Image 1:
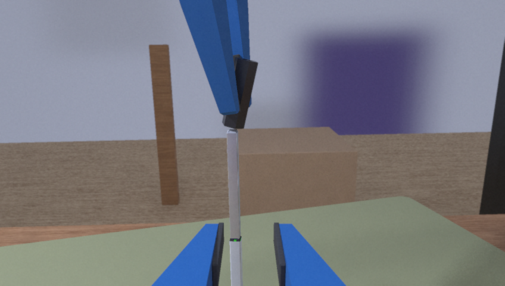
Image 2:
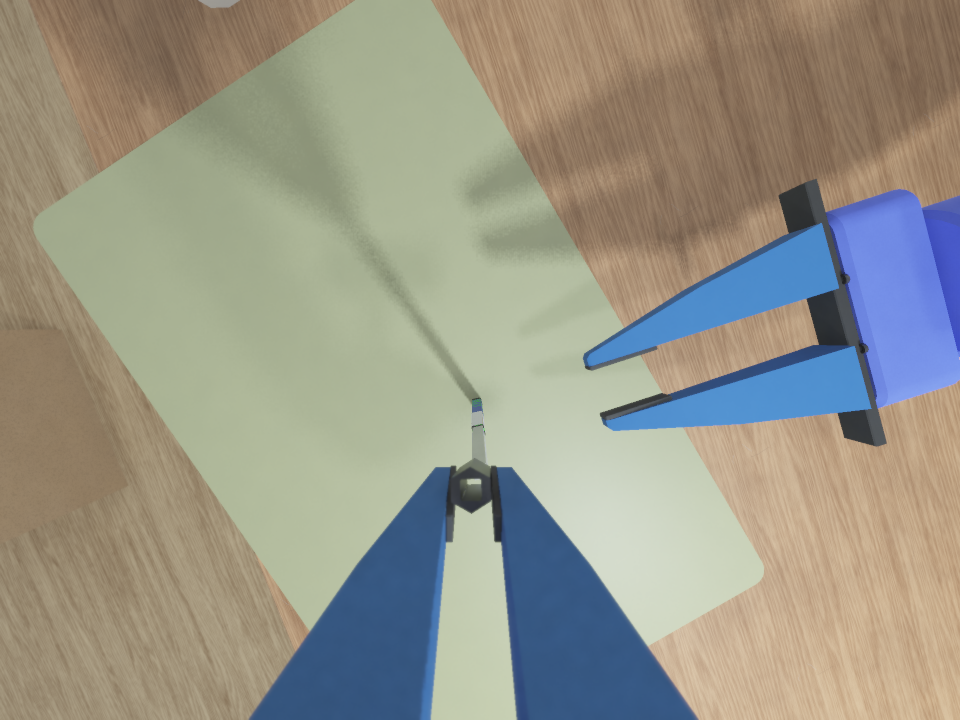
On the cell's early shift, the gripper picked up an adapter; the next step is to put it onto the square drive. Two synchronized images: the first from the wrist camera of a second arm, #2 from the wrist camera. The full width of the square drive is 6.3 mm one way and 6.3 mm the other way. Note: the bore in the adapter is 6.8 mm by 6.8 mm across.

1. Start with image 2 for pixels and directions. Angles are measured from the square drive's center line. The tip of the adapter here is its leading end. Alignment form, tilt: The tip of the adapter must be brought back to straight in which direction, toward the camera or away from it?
The tip must be brought back 13° toward the camera.
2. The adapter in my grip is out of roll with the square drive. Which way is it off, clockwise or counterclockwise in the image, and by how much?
Clockwise, by 10°.
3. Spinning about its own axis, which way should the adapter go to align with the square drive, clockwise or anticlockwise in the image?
It should go anticlockwise.
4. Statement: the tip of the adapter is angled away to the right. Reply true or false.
true
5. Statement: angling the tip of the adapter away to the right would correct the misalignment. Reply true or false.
false
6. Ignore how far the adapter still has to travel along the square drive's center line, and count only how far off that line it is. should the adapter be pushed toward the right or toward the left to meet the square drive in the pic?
toward the right
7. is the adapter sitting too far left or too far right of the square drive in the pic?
too far left
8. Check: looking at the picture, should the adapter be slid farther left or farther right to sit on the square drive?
Farther right
